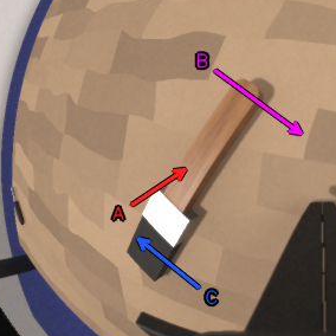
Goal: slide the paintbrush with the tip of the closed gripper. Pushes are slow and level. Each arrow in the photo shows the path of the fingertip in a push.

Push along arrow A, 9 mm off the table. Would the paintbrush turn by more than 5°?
No
